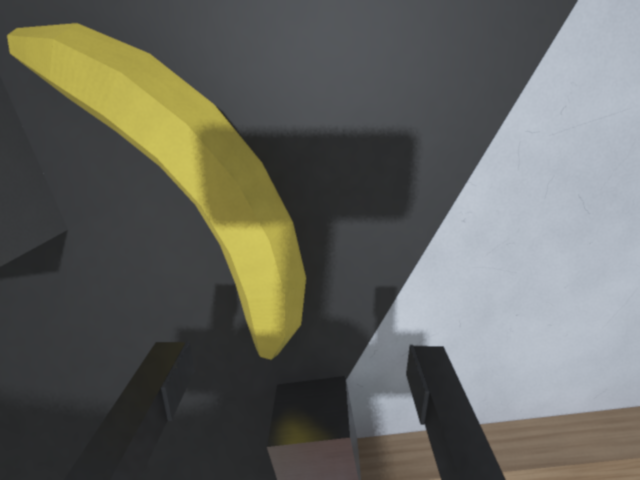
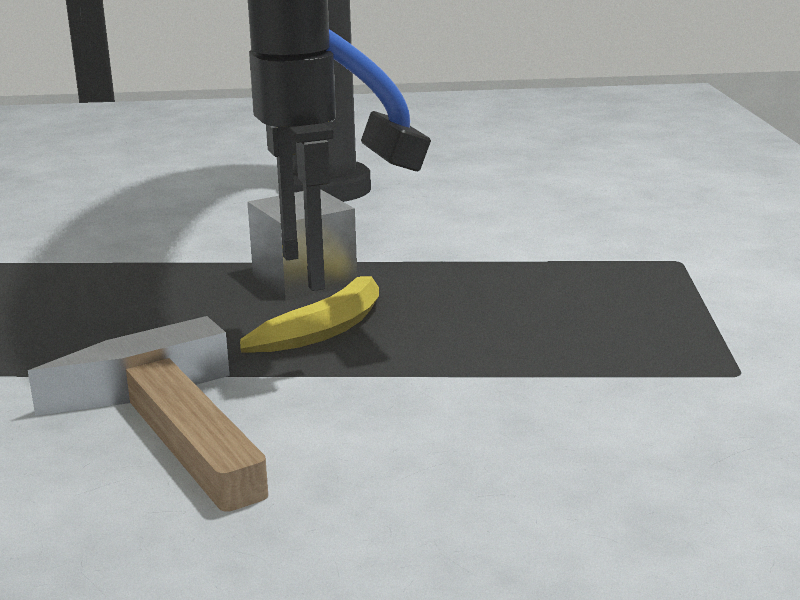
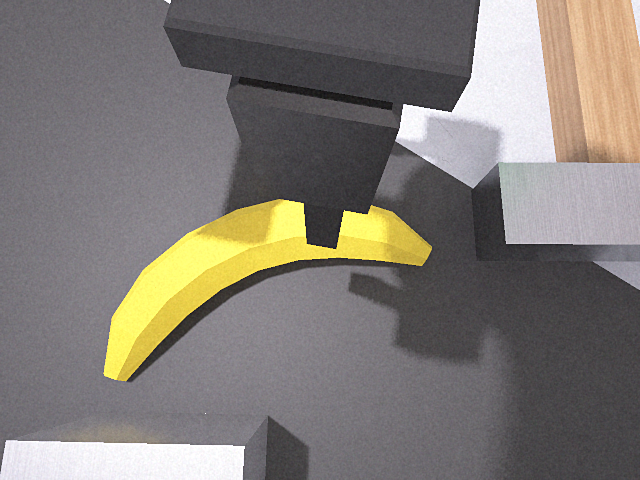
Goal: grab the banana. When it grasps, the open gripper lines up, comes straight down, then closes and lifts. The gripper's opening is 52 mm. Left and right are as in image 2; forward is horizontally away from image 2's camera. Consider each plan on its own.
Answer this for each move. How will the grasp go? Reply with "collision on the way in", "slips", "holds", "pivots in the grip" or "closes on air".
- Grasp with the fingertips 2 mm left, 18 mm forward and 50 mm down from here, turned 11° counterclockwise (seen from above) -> holds
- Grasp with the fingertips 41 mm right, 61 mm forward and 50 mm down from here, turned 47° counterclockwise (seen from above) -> holds
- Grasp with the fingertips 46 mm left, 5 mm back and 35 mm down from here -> closes on air
